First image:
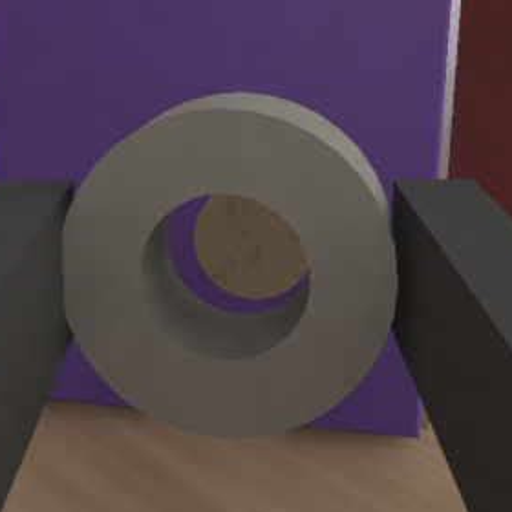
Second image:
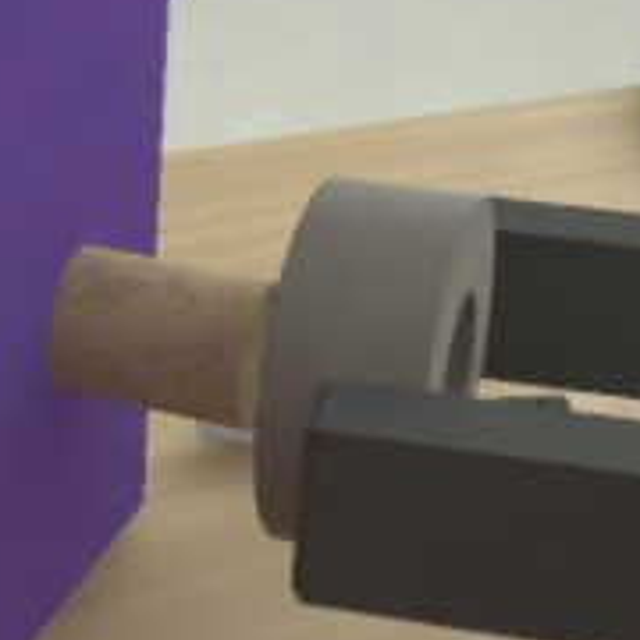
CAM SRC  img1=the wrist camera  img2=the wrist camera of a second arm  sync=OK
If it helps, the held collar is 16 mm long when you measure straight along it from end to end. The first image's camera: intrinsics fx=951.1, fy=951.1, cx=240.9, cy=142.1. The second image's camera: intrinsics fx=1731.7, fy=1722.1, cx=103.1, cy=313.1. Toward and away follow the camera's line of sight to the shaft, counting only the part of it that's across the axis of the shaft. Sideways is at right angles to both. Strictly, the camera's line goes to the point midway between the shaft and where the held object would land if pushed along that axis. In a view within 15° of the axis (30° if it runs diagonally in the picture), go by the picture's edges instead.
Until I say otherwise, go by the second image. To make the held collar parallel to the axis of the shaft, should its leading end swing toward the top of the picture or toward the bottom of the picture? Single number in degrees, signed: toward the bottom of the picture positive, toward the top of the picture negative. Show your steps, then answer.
Leading end at (306, 357)
10 mm back along its center line: (401, 373)
If it were straight, that would be at (400, 377)
The difference has a component of 3.8 px toward the top of the picture
At about 9.7 px/mm, that's 3.8 / 9.7 = 0.4 mm
Its tail end leans asin(0.4 / 10) = 2° that way, so its leading end points toward the bottom of the picture
So: -2
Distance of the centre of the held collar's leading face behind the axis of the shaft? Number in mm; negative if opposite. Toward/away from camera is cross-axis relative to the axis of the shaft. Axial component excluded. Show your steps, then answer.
The second image: leading end at (306, 357), shaft at (263, 356)
The first image: leading end at (241, 241), shaft at (253, 241)
Let g be the gap along the axis, d the offset away from the second image's camera, and s the offset downward in the second image
s ≈ -0.9 mm
In the second image it looks 4.4 mm out along the axis: 0.97 g + 0.25 d = 4.4
In the first image it looks -1.3 mm across the axis (right is positive): 1.0 d - 0.06 s = -1.3
Solving: g = 4.9 mm, d = -1.4 mm
So: -1.4
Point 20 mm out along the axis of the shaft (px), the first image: (227, 292)
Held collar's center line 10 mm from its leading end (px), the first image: (231, 263)
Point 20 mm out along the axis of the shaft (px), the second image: (449, 396)
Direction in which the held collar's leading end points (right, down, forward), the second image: [-0.93, -0.16, 0.33]
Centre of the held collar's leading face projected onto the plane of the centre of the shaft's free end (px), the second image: (261, 348)
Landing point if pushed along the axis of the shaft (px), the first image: (247, 230)
